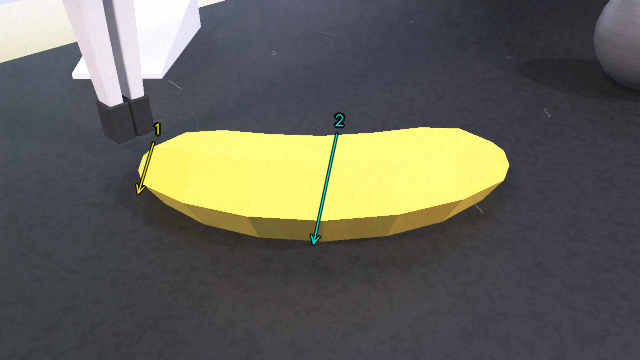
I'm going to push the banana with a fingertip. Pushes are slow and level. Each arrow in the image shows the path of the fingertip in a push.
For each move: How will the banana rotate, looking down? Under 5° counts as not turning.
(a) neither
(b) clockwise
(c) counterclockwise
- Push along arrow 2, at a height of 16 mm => b
